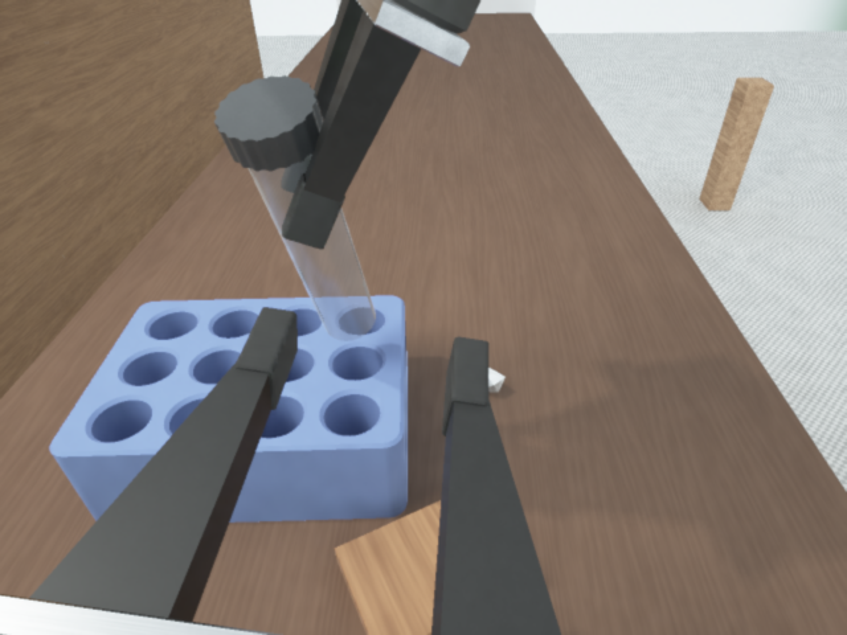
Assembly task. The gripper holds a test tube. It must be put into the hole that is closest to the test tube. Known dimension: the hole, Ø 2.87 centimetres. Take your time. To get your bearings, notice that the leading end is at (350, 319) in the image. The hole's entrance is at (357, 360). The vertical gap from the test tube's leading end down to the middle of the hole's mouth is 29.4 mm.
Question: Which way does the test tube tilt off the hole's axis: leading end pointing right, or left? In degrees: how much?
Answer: Right, 9 deg
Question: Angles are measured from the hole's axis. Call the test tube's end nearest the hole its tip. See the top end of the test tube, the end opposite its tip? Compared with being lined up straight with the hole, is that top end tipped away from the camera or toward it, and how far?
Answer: Toward the camera, 18 degrees.
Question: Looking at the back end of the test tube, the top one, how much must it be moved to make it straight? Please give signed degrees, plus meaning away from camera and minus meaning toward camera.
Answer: +18°
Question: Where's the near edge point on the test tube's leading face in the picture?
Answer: (353, 338)
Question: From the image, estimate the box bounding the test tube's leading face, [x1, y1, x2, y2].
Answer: [327, 300, 373, 339]
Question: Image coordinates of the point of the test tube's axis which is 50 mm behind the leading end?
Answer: (326, 259)
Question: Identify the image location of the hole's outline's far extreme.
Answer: (355, 344)
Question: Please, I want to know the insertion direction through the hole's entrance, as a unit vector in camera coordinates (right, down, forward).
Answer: [0.01, 0.79, 0.61]
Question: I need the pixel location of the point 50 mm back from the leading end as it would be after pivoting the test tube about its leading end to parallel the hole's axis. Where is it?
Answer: (340, 236)
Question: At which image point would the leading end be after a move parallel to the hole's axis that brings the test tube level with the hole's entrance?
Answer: (355, 360)
